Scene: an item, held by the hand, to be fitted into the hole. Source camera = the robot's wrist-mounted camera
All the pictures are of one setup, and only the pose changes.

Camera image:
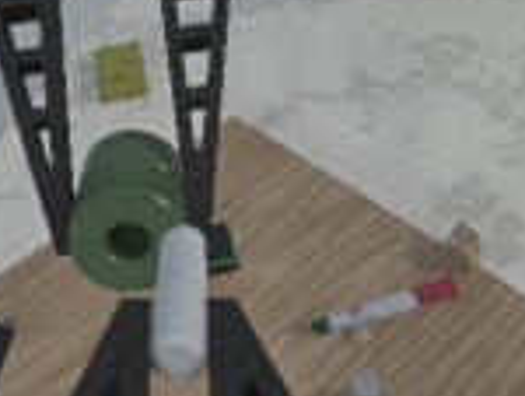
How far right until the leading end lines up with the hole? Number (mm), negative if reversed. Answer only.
-10

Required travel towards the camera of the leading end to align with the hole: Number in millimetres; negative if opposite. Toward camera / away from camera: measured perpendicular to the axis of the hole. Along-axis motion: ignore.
-18

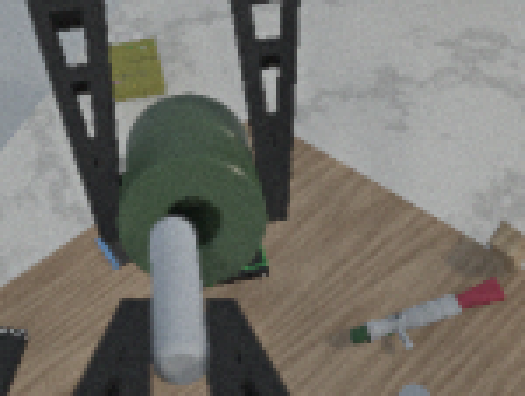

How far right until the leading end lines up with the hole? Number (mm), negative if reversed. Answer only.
3

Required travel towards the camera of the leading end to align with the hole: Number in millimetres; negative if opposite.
-1
